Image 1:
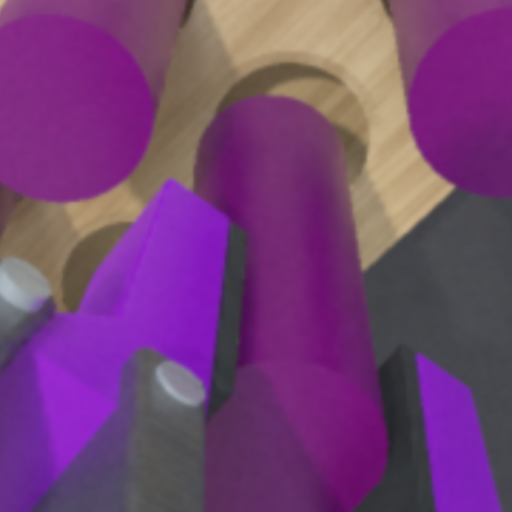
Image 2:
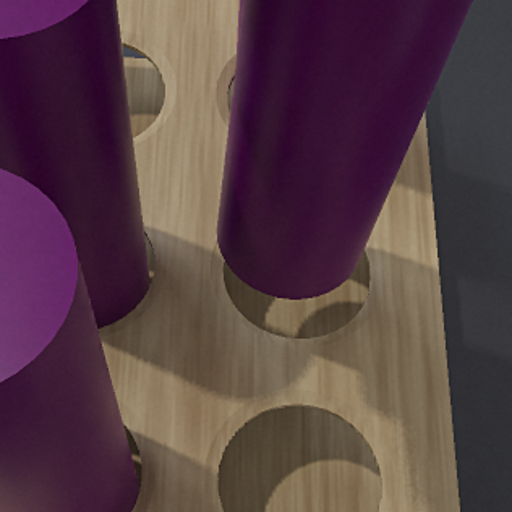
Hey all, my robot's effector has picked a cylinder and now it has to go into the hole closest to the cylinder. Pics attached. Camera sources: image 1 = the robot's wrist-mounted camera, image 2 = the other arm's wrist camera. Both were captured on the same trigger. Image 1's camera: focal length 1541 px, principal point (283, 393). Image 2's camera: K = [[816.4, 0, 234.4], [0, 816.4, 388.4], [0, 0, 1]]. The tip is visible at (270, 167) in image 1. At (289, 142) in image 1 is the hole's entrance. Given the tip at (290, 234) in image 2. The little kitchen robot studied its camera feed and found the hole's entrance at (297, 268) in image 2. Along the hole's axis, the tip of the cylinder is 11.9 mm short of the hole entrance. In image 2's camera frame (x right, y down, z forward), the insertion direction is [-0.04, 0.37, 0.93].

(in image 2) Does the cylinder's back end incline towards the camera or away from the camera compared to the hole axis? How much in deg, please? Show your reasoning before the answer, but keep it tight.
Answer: If it were straight, the cylinder would be seen about 33° from end-on
It's seen about 34° from end-on
Its back end leans 34 - 33 = 1° away from the camera, so its tip points towards the camera
Answer: 1° away
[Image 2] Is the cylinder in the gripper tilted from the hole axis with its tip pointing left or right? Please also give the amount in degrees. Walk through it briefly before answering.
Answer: Tip at (290, 234)
30 mm back along its center line: (330, 85)
If it were straight, that would be at (317, 85)
The difference has a component of 12.8 px right
At about 9.02 px/mm, that's 12.8 / 9.02 = 1.4 mm
Its back end leans asin(1.4 / 30) = 3° that way, so its tip points left
Answer: 3° left
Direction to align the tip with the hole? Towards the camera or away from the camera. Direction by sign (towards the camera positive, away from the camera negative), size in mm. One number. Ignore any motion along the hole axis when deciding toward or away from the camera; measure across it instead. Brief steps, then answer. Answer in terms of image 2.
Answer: Image 2: tip at (290, 234), hole at (297, 268)
Image 1: tip at (270, 167), hole at (289, 142)
Let g be the gap along the axis, d the offset away from image 2's camera, and s the offset to the right in image 2
s ≈ -2.2 mm
In image 2 it looks 4.6 mm out along the axis: 0.51 g + 0.86 d + 0.01 s = 4.6
In image 1 it looks 3.5 mm out along the axis: 0.34 g - 0.57 d + 0.75 s = 3.5
Solving: g = 12.1 mm, d = -1.8 mm
Answer: -1.8
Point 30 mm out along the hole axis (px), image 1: (287, 222)
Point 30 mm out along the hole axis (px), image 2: (323, 146)
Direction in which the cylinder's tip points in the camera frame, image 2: [-0.09, 0.37, 0.92]
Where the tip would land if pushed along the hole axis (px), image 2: (282, 275)
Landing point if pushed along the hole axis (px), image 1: (271, 137)
